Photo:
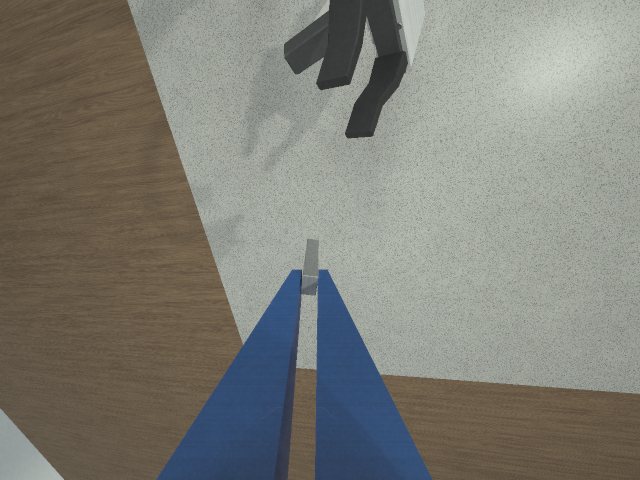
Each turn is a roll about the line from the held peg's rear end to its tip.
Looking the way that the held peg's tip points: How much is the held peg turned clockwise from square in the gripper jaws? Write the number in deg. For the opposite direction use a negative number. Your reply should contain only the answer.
8
